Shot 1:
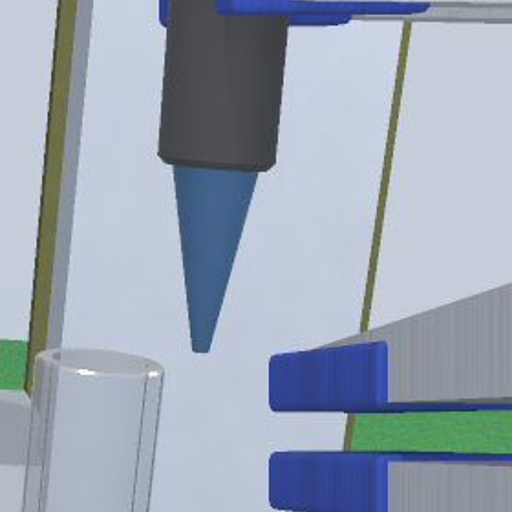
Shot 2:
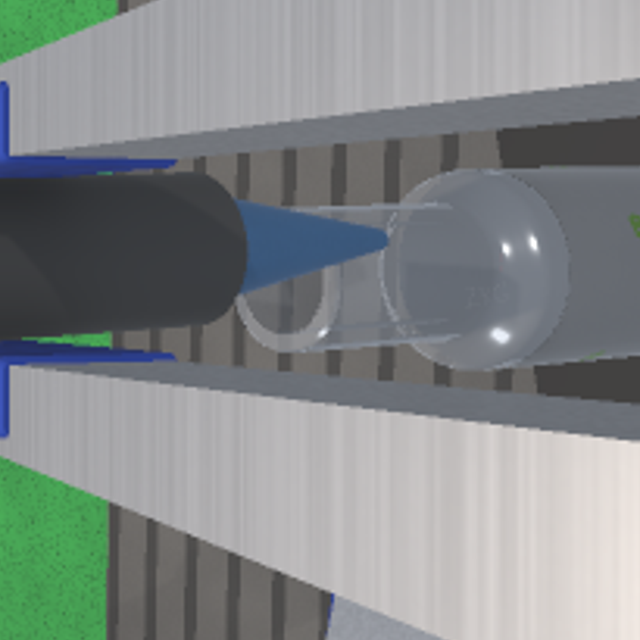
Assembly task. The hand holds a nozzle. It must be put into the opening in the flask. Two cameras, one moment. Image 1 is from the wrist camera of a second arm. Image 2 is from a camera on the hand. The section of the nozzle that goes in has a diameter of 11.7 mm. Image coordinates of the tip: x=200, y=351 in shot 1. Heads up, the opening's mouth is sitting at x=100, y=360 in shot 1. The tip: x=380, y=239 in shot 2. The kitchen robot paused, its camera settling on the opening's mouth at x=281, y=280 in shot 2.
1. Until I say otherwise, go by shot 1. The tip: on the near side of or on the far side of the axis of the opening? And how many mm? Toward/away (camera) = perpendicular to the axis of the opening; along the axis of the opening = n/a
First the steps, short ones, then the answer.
Shot 1: tip at x=200, y=351, opening at x=100, y=360
Shot 2: tip at x=380, y=239, opening at x=281, y=280
Let g be the gap along the axis, d the offset away from shot 1's camera, and s the offset to the right in shot 1
s ≈ 13.3 mm
In shot 1 it looks 2.6 mm out along the axis: 0.98 g + 0.18 d - 0.01 s = 2.6
In shot 2 it looks -3.9 mm across the axis (down is positive): -0.93 d + 0.36 s = -3.9
Solving: g = 1.1 mm, d = 9.3 mm
Answer: 9.3 mm to the far side

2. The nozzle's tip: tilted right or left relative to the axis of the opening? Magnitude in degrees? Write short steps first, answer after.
Tip at x=200, y=351
30 mm back along its center line: x=218, y=130
If it were straight, that would be at x=226, y=131
The difference has a component of 7.4 px left
At about 7.5 px/mm, that's 7.4 / 7.5 = 1.0 mm
Its tail end leans asin(1.0 / 30) = 2° that way, so its tip points right
Answer: 2° right
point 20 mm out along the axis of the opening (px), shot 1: x=115, y=208
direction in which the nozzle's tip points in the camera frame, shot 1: [-0.08, 0.97, 0.24]
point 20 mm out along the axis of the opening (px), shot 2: x=151, y=288
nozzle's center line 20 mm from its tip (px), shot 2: x=239, y=246
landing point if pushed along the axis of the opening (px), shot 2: x=387, y=239
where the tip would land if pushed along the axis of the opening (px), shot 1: x=199, y=359
